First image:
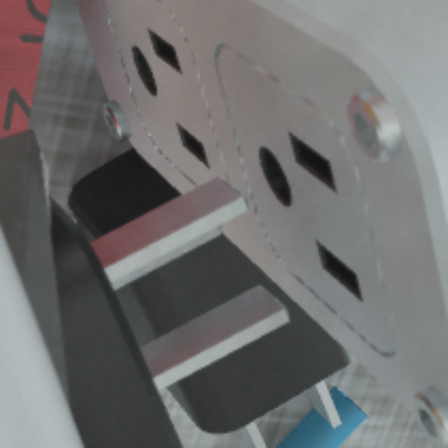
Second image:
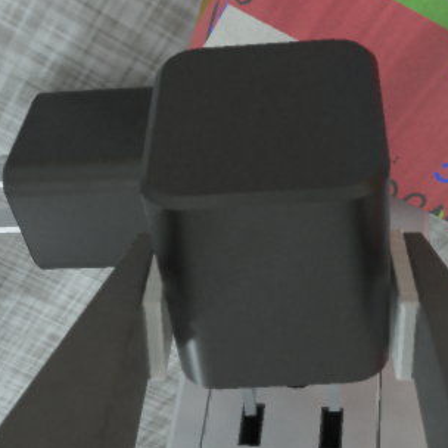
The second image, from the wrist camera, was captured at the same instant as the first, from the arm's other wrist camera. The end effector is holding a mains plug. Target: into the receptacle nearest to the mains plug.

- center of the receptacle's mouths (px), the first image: (301, 197)
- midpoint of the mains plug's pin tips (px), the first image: (235, 230)
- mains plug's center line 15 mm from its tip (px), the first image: (102, 300)
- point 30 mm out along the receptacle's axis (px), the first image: (30, 326)
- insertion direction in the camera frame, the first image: [0.90, -0.43, 0.09]
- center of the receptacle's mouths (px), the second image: (293, 400)
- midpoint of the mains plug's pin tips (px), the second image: (292, 371)
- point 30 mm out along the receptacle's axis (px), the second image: (290, 271)
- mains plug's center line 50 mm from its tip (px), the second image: (264, 111)
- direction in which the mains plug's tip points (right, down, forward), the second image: [0.08, 0.70, 0.71]
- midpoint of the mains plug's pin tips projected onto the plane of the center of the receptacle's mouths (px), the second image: (293, 400)
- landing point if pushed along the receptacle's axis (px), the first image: (301, 199)

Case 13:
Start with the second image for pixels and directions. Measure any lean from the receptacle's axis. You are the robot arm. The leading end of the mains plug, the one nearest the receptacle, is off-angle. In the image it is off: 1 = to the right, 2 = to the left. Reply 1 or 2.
1

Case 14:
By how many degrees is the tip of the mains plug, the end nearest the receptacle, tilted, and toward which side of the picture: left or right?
3° to the right

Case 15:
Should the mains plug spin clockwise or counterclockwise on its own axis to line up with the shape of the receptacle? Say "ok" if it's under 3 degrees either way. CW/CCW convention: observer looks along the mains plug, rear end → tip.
clockwise
